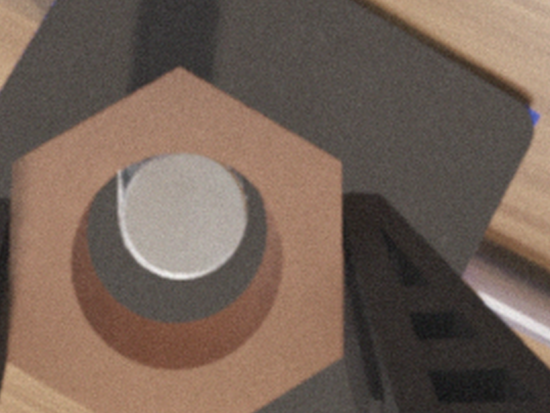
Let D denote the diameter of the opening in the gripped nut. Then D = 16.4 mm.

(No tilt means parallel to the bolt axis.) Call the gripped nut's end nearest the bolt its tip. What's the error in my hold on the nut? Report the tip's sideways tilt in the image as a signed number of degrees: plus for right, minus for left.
3°

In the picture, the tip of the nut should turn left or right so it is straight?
left

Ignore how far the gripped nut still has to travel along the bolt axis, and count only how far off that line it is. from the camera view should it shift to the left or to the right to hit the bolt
to the right

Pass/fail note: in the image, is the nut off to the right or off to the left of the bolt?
Off to the left

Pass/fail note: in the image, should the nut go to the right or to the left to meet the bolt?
To the right

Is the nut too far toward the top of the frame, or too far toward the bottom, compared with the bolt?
Too far toward the top
